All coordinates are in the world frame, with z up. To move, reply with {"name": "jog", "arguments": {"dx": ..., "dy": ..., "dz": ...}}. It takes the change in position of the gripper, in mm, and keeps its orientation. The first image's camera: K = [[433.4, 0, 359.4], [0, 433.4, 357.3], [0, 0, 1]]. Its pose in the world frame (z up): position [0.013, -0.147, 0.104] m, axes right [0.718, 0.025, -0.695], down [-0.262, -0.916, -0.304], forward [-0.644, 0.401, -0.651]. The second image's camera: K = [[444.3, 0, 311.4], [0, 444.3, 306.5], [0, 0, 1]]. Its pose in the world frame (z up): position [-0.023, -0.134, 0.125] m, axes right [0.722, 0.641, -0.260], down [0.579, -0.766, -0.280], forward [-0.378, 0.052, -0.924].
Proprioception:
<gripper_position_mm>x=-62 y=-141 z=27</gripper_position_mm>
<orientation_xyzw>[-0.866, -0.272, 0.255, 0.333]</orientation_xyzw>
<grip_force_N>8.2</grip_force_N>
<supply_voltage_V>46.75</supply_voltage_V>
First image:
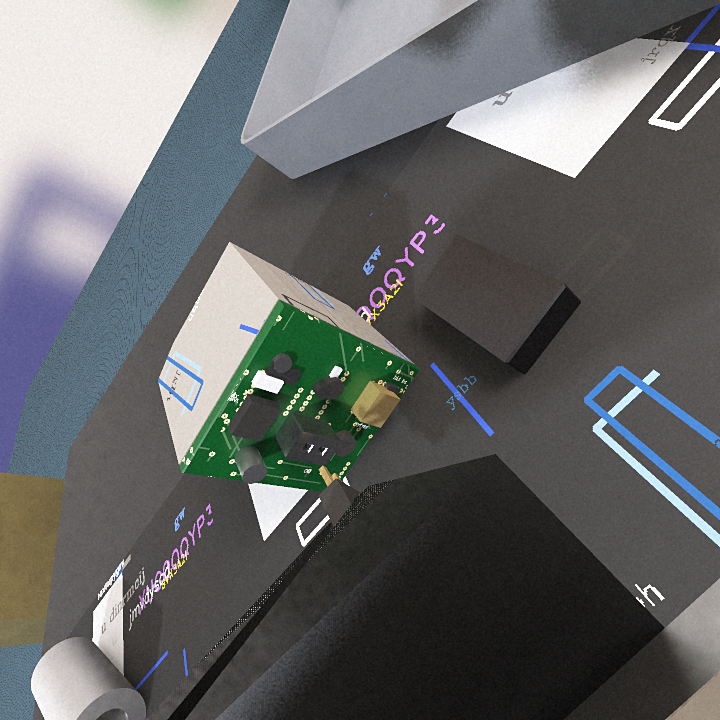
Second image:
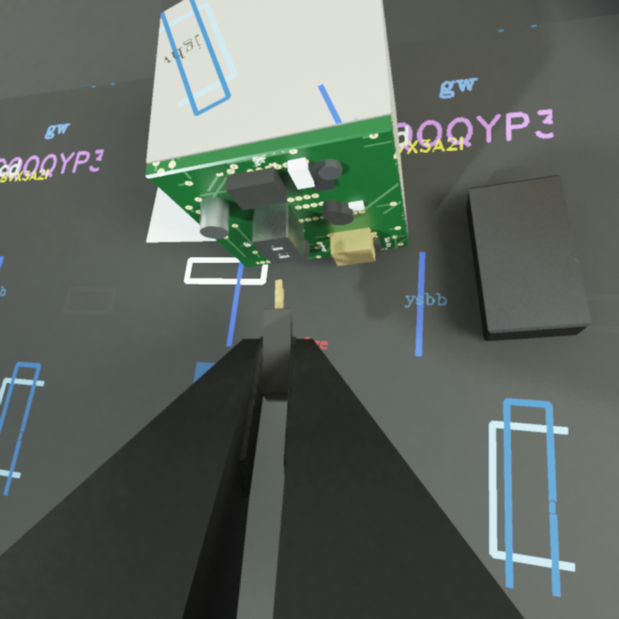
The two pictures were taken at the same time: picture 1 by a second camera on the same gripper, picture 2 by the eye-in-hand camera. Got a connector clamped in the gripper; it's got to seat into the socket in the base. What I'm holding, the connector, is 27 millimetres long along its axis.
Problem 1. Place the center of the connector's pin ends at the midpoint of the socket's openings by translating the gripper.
{"name": "jog", "arguments": {"dx": -6, "dy": 7, "dz": 0}}
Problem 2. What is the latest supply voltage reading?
46.75 V
